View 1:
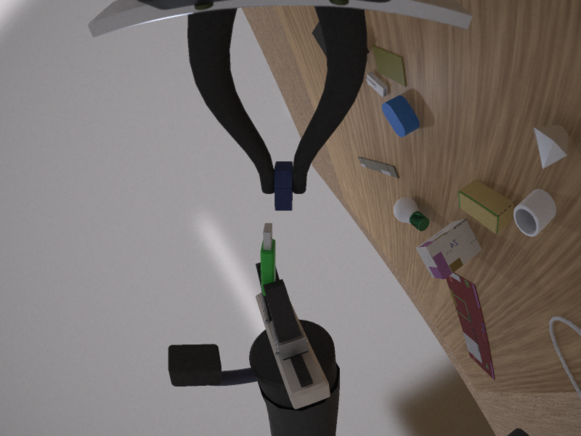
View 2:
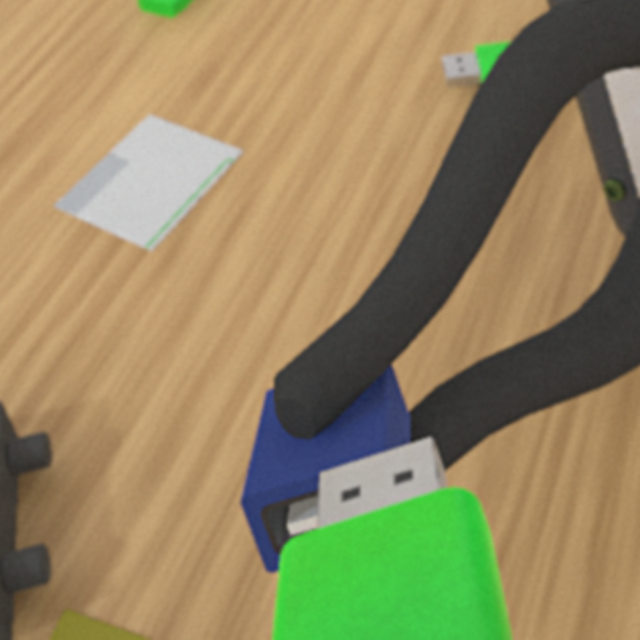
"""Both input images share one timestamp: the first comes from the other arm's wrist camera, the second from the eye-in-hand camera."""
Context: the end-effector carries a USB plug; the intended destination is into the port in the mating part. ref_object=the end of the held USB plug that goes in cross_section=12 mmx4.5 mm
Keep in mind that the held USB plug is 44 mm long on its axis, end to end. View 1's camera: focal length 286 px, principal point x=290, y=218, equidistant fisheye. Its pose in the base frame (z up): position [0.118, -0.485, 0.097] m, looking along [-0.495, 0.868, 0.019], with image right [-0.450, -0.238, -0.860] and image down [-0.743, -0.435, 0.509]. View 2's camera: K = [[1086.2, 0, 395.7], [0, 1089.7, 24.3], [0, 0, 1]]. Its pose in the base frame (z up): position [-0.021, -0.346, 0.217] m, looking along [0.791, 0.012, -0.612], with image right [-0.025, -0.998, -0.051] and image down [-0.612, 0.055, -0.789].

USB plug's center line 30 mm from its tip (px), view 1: x=268, y=270
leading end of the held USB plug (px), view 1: x=267, y=227
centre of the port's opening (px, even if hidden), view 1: x=284, y=204

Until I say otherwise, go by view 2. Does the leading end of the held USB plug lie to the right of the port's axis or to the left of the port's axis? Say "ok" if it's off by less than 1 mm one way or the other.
right

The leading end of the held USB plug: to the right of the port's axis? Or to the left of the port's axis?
right

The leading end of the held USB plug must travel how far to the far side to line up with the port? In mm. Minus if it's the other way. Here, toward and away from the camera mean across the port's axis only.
12.1

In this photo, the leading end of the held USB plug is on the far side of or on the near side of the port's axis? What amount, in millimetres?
near side, 12.1 mm
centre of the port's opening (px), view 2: x=326, y=515
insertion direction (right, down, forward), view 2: [0.00, -0.18, 0.98]
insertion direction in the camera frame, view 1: [0.00, -0.89, -0.45]
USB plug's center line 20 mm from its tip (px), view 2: x=389, y=607
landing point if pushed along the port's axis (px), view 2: x=383, y=419

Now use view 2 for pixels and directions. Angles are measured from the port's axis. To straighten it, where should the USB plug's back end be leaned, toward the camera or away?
It should be leaned away from the camera.
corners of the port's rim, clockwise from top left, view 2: x=265, y=511, x=373, y=479, x=387, y=519, x=280, y=550
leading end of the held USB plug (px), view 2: x=382, y=473

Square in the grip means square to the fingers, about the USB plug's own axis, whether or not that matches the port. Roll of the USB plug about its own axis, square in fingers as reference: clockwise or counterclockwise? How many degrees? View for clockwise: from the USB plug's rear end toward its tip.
counterclockwise, 17.8°
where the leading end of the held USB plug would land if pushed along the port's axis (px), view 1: x=267, y=211

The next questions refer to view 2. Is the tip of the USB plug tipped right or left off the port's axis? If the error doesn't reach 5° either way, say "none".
none

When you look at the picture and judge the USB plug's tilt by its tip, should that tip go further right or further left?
The tip should go further right.
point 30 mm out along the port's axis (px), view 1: x=284, y=247
